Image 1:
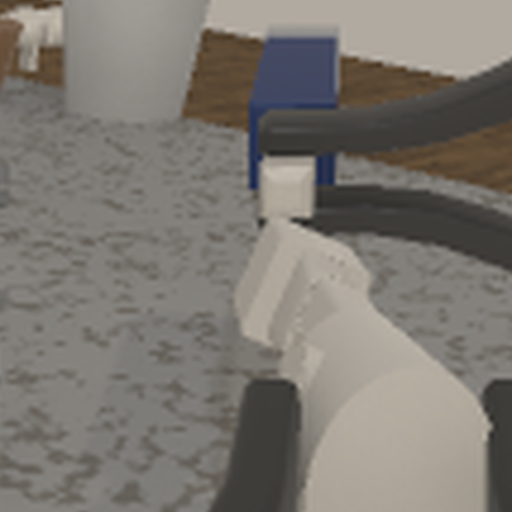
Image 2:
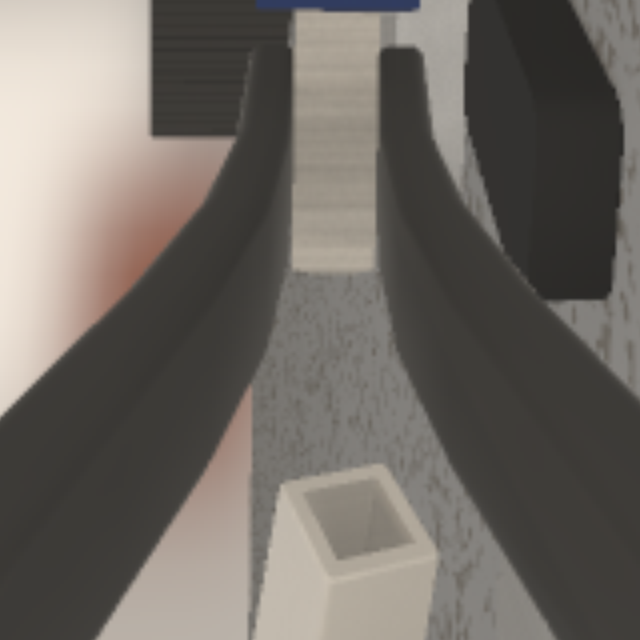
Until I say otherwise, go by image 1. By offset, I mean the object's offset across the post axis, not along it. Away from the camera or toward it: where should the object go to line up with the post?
Toward it
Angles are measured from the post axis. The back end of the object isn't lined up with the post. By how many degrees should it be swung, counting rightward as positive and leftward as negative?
-6°
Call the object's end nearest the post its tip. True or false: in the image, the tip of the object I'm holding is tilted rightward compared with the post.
False
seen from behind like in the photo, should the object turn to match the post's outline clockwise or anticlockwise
anticlockwise
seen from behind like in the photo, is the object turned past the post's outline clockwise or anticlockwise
clockwise
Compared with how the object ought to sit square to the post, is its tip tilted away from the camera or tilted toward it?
Away from the camera
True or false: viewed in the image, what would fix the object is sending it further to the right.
False
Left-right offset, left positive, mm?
-2.3 mm
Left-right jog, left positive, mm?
2.3 mm
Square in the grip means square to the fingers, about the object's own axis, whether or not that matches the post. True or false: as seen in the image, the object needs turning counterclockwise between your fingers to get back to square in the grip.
True
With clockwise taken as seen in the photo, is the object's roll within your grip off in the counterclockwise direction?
No
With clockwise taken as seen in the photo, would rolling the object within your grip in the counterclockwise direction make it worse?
No
